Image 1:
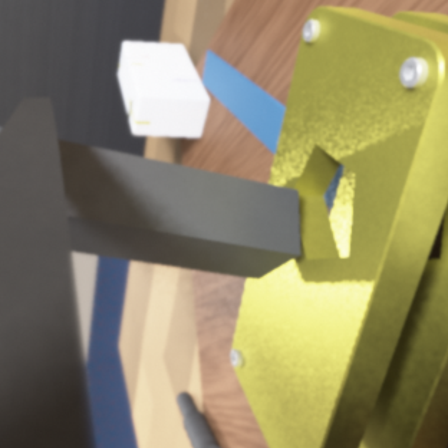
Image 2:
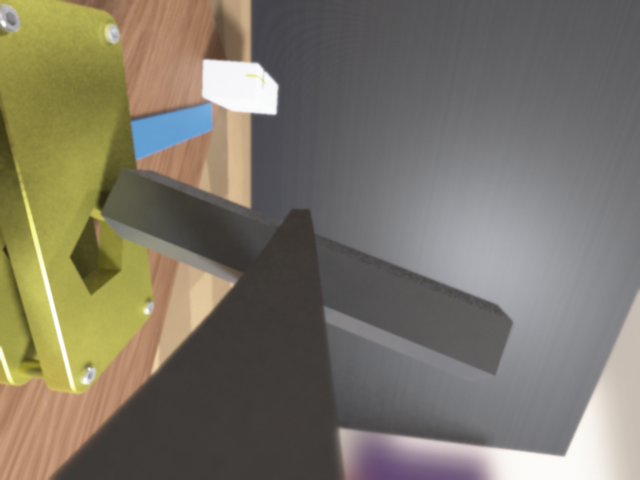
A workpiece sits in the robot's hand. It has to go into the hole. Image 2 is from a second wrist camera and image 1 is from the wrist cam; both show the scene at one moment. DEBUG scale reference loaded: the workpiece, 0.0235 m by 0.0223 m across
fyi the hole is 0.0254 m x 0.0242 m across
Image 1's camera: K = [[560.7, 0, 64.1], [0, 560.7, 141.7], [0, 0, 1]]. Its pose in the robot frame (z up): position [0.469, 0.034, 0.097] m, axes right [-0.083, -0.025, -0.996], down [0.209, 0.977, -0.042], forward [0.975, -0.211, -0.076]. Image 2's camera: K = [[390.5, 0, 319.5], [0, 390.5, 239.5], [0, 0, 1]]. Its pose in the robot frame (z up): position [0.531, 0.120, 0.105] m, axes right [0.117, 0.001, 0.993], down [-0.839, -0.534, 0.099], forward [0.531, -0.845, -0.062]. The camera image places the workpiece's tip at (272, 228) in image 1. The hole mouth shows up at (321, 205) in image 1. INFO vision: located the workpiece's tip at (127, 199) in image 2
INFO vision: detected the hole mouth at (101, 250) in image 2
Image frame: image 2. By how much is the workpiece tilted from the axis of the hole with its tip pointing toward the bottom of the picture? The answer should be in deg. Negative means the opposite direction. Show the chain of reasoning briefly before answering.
Tip at (127, 199)
50 mm back along its center line: (275, 258)
If it were straight, that would be at (287, 214)
The difference has a component of 44.8 px toward the bottom of the picture
At about 3.35 px/mm, that's 44.8 / 3.35 = 13.4 mm
Its rear end leans asin(13.4 / 50) = 16° that way, so its tip points toward the top of the picture
=> -16
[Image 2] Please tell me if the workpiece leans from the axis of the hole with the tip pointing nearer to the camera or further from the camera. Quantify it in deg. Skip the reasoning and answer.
Further, 2°
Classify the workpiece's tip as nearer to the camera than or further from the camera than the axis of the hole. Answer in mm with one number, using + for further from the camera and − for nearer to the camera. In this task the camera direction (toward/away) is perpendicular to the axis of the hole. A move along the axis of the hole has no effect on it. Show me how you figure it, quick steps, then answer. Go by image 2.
Image 2: tip at (127, 199), hole at (101, 250)
Image 1: tip at (272, 228), hole at (321, 205)
Let g be the gap along the axis, d the offset away from image 2's camera, and s the offset downward in image 2
s ≈ -16.3 mm
In image 2 it looks 4.9 mm out along the axis: 0.84 g + 0.54 d + 0.04 s = 4.9
In image 1 it looks 5.9 mm across the axis (down is positive): -0.79 d - 0.62 s = 5.9
Solving: g = 3.2 mm, d = 5.3 mm
=> 5.3
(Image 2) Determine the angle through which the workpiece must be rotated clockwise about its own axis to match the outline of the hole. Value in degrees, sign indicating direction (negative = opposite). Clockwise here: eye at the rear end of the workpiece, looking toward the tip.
22
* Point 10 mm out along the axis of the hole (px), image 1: (274, 203)
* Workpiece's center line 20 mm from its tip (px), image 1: (198, 215)
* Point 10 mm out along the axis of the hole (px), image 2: (134, 254)
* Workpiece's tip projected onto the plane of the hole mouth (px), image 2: (117, 198)
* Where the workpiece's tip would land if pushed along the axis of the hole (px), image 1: (285, 229)
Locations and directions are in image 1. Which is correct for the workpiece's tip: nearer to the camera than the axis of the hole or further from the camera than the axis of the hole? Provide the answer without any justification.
Further
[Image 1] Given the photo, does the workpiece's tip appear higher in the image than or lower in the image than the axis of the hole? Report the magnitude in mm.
Lower, 5.5 mm
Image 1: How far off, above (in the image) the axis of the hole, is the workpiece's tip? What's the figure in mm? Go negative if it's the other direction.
-5.5
